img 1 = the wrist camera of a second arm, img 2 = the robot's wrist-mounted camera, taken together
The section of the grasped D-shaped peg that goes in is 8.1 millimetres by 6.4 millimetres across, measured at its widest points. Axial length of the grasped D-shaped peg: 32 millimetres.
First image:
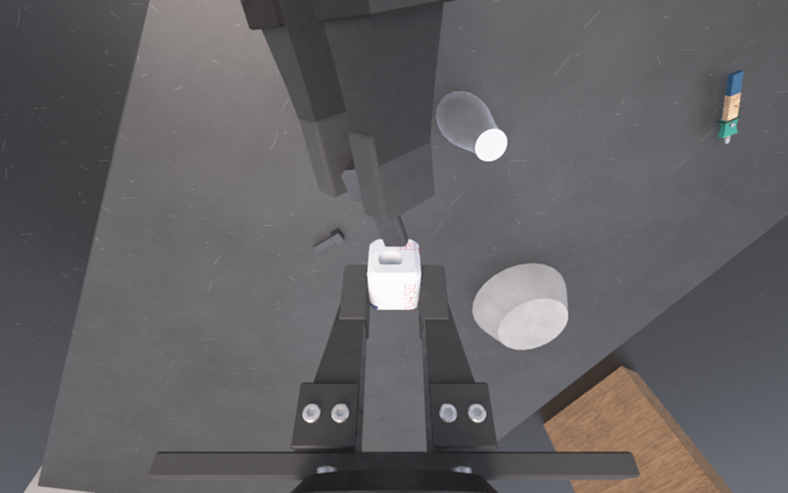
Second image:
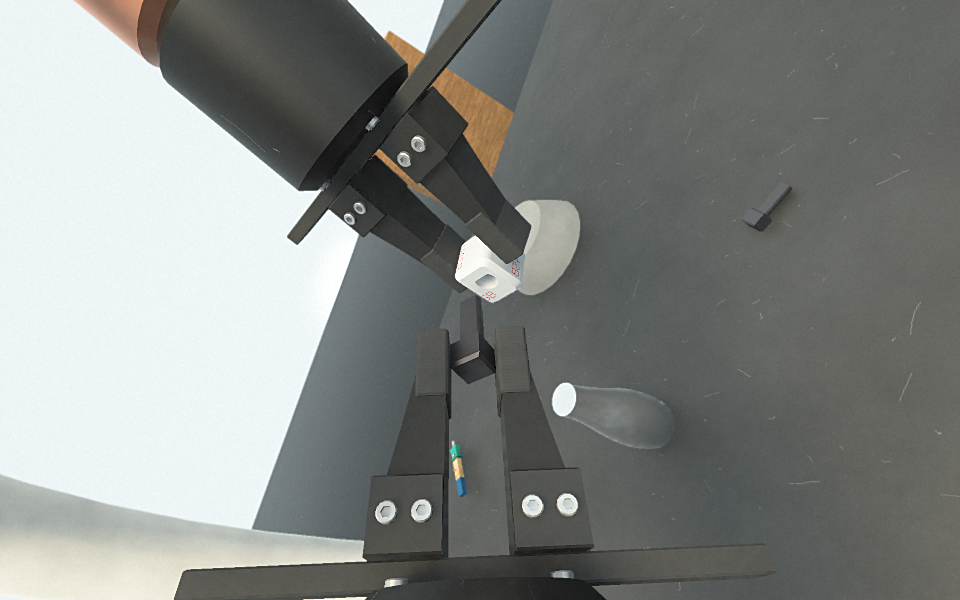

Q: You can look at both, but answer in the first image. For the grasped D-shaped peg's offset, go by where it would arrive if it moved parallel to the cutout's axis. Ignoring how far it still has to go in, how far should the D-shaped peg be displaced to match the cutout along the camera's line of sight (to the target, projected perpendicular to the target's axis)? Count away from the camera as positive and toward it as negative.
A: +4 mm
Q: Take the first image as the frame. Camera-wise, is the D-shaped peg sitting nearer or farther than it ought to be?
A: nearer
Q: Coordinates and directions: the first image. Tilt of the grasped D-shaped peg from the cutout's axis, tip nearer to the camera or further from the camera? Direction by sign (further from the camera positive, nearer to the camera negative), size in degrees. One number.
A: +1
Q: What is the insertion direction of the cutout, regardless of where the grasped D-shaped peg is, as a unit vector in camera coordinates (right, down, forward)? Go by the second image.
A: [0.14, -0.79, 0.59]
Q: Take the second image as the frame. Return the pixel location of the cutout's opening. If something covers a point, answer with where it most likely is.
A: (486, 281)
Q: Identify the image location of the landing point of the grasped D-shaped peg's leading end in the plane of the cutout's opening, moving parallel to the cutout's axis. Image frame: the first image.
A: (396, 266)
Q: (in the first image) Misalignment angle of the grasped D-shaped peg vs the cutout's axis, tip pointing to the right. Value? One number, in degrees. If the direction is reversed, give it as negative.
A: +16
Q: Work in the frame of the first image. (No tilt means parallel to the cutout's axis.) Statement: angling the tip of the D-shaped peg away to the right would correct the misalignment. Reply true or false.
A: false
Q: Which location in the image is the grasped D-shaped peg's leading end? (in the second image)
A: (471, 302)
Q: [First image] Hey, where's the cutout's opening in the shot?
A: (390, 259)
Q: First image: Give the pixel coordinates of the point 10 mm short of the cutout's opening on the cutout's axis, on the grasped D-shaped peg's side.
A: (390, 238)
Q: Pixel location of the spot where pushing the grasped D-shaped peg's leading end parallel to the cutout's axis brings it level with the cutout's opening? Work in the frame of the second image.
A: (475, 278)
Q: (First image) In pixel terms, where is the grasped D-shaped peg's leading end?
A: (396, 242)
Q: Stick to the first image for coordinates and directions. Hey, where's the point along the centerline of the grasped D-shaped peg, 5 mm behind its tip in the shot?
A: (392, 231)
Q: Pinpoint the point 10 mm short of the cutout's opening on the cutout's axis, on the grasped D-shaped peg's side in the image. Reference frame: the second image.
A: (482, 302)
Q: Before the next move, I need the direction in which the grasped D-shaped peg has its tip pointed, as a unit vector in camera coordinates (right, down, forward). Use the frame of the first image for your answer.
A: [0.27, 0.70, 0.66]
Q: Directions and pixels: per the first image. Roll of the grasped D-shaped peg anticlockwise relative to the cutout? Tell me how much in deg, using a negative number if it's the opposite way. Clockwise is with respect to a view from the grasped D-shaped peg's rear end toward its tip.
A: -17
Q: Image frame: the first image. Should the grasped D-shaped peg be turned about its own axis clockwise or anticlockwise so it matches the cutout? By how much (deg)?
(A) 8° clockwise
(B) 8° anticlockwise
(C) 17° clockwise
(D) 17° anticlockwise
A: D
